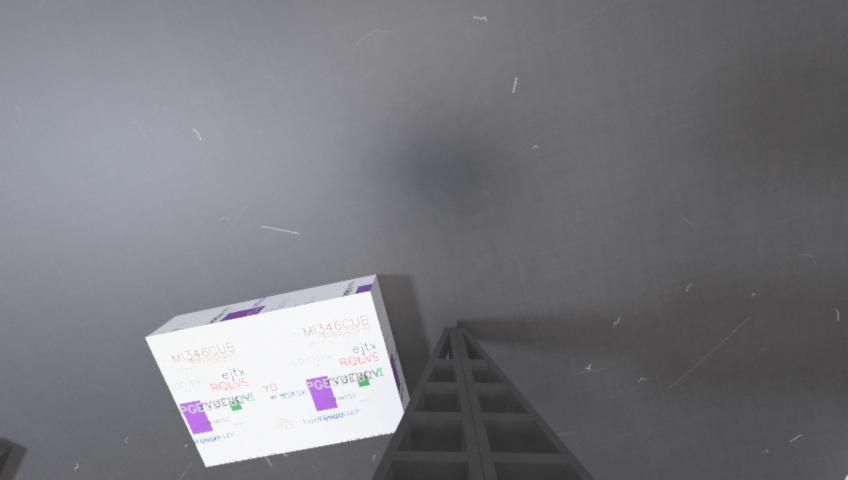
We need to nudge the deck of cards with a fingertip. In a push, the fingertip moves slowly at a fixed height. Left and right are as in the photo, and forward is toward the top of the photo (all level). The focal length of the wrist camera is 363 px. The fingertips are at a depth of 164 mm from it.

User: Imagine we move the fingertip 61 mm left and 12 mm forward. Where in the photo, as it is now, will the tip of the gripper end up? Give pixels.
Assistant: (316, 312)

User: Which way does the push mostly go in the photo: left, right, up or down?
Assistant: left

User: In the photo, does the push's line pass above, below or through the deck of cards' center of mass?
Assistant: Above it

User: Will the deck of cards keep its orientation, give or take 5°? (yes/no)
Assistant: no
